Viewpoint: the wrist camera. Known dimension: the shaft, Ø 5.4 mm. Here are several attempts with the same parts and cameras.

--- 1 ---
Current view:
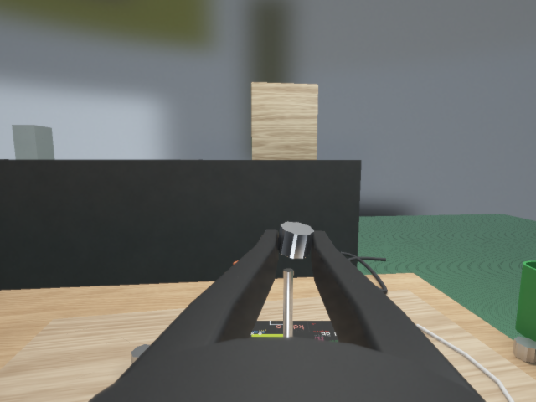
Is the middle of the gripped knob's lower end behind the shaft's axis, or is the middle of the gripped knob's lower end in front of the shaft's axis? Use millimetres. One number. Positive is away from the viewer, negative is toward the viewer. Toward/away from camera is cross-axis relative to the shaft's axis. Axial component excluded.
+2.7
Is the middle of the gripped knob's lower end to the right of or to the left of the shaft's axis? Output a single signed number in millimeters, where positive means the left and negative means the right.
-2.4
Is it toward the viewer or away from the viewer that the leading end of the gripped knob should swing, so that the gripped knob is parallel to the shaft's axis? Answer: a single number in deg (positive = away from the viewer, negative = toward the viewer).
-8
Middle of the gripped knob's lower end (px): (292, 251)
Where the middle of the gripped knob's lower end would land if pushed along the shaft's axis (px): (292, 268)
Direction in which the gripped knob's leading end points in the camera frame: [-0.15, 0.95, 0.26]

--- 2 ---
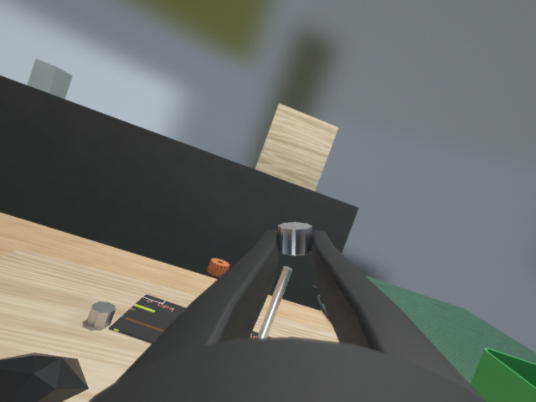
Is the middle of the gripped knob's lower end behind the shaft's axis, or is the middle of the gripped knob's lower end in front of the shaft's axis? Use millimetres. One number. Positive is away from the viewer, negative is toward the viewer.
-3.5
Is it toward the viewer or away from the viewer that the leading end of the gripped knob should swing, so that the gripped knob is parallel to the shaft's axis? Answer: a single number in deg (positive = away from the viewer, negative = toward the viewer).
-8
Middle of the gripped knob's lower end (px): (294, 250)
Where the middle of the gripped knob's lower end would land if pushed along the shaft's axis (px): (287, 269)
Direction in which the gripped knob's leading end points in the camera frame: [0.00, 0.99, 0.13]

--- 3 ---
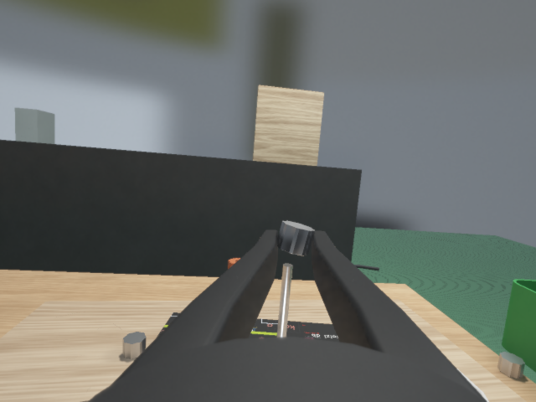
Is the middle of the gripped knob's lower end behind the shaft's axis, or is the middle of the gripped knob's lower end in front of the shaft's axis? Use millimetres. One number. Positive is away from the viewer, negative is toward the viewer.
-2.4
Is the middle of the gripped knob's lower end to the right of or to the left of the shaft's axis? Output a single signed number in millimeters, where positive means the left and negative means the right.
-1.3
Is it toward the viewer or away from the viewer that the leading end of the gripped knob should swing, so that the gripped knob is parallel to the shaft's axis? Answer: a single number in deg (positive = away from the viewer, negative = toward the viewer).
+3
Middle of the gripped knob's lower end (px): (291, 249)
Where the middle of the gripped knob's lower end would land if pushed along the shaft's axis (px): (290, 266)
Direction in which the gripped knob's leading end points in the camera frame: [-0.26, 0.96, 0.08]
